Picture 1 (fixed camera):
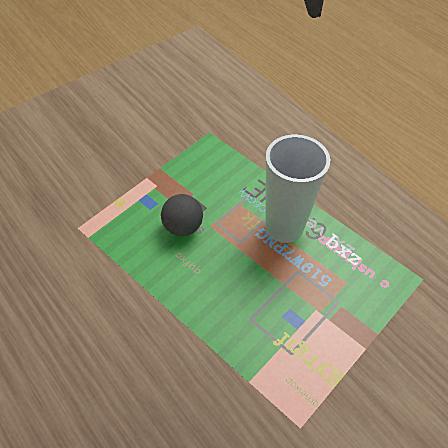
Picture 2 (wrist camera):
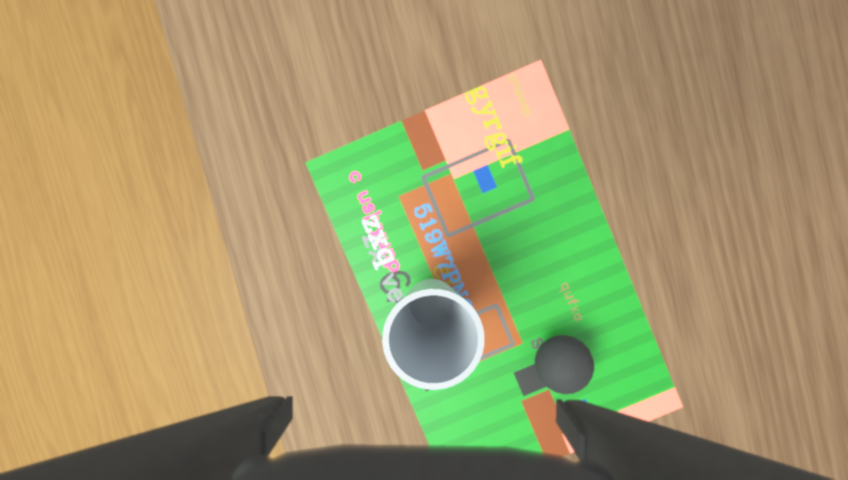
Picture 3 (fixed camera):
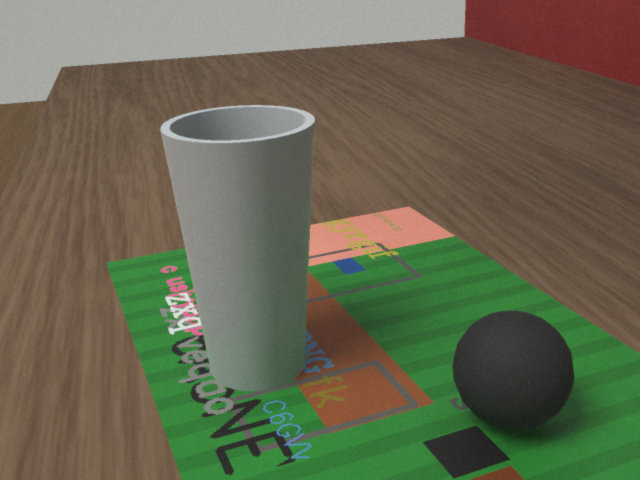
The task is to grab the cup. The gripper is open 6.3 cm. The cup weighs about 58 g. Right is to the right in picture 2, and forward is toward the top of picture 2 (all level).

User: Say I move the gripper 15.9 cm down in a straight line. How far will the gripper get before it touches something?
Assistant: All the way
